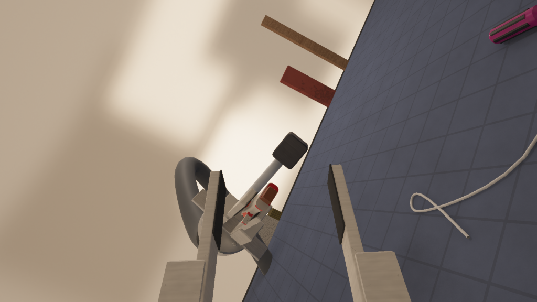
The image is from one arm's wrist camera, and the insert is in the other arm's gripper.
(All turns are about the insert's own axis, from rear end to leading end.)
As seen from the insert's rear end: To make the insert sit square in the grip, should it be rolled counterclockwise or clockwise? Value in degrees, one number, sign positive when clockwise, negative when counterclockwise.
-7
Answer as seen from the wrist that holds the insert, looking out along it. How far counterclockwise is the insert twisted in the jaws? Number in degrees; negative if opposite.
-7
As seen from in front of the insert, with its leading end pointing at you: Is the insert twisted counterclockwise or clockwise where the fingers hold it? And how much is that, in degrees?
Counterclockwise, 7°
